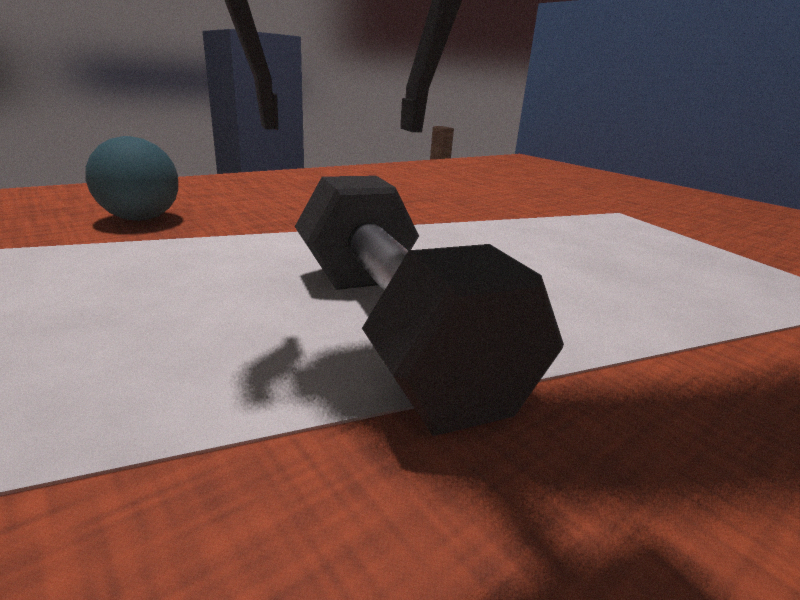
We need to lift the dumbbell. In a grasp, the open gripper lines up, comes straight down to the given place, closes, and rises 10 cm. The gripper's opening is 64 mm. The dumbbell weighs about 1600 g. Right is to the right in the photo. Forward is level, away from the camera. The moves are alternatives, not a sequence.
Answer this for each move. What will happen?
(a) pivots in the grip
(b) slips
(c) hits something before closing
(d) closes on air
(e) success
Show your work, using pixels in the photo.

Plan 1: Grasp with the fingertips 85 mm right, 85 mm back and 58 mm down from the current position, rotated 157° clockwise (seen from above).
Open fingertips: [496, 359] and [585, 306]
Their height above the table: 42 mm
Way in: clear.
The fingers overlap it by 22 mm from their tips.
They meet a corner or a slope.
That's too steep for friction to hold.
Answer: b

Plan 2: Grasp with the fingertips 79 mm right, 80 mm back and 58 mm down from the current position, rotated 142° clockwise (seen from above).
Open fingertips: [498, 359] and [548, 295]
Their height above the table: 42 mm
Way in: clear.
The fingers overlap it by 22 mm from their tips.
They meet a corner or a slope.
That's too steep for friction to hold.
Answer: b
